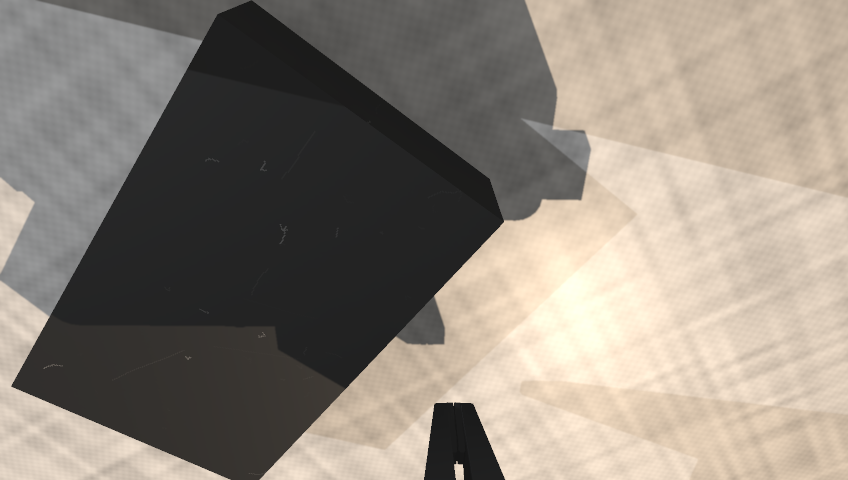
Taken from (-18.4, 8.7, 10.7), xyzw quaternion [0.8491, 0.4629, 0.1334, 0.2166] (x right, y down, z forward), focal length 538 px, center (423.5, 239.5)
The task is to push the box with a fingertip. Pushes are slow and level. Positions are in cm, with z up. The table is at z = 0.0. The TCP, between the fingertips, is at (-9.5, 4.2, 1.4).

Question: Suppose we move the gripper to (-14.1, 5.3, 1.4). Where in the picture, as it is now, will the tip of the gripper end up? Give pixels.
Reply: (382, 247)

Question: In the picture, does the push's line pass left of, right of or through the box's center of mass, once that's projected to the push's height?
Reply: Right of it

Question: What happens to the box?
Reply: It slides, and turns counterclockwise by about 20° (seen from above).

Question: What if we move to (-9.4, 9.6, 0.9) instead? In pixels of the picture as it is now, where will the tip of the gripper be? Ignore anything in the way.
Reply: (659, 295)

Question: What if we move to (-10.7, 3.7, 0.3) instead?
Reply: (407, 353)
